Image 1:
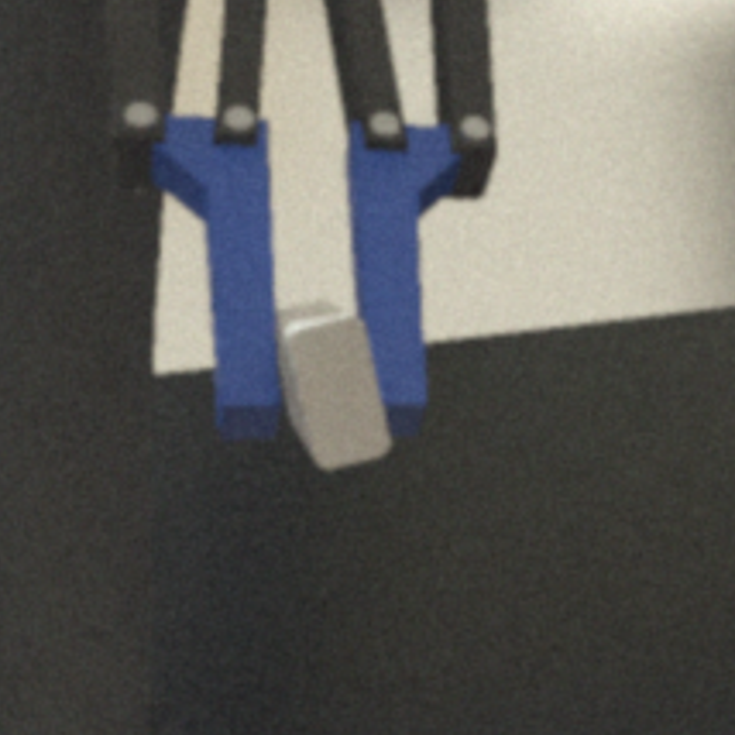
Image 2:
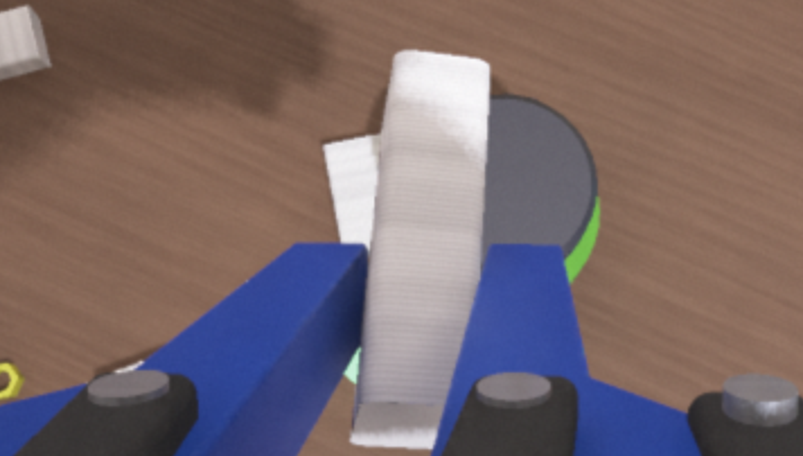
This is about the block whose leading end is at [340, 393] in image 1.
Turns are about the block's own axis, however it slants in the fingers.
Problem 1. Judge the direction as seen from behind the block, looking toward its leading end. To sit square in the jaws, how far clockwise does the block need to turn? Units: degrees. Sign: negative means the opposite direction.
-13
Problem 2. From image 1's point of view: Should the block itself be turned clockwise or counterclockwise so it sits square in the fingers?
Clockwise
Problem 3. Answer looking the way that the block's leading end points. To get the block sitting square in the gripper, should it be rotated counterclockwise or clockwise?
Counterclockwise
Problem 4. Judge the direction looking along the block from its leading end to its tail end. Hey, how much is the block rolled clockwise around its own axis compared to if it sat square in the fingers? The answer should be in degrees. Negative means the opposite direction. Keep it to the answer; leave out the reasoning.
-13
